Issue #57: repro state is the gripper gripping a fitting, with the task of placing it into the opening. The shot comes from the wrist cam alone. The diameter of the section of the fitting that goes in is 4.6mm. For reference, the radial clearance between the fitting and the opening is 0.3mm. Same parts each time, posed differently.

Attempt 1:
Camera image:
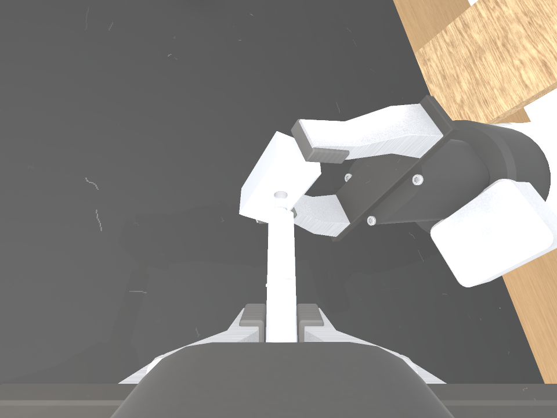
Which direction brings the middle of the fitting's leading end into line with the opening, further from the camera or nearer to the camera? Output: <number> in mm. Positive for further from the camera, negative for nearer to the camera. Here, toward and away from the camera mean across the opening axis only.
-1.8

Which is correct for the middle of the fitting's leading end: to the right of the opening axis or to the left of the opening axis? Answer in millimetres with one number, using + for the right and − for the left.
+0.1

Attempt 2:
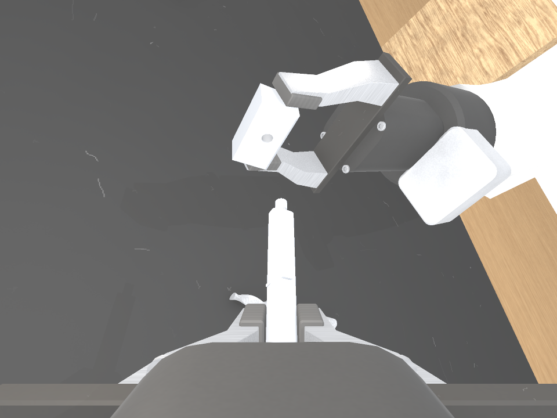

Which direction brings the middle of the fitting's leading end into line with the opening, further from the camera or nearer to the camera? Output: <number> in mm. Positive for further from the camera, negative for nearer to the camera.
+0.9

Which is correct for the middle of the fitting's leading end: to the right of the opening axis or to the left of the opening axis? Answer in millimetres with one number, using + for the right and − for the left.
+2.9

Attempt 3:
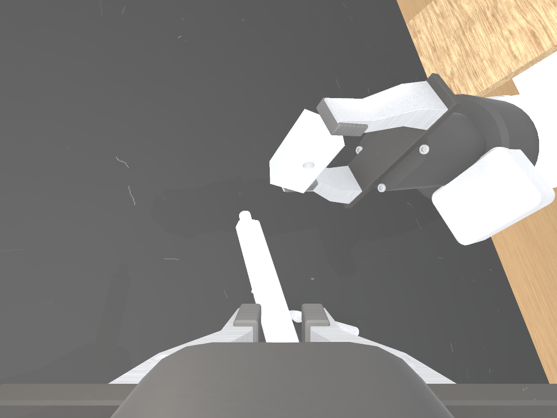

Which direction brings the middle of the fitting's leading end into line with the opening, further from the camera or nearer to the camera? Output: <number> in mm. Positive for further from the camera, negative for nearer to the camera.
+2.1

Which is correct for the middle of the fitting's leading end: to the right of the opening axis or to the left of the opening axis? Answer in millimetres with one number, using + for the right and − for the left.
-28.0

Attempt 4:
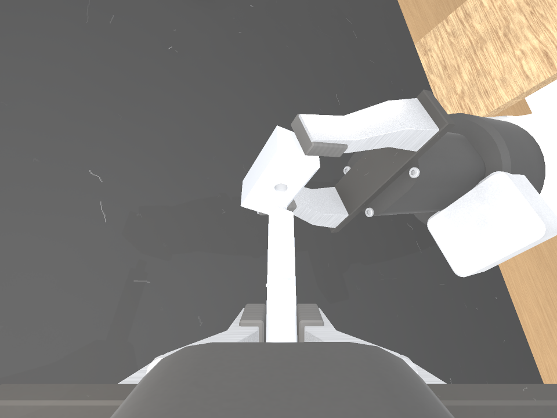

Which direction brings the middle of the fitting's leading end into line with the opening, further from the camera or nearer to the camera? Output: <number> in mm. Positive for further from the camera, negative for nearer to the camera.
0.0

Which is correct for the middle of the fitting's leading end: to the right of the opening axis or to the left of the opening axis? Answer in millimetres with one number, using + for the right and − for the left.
0.0
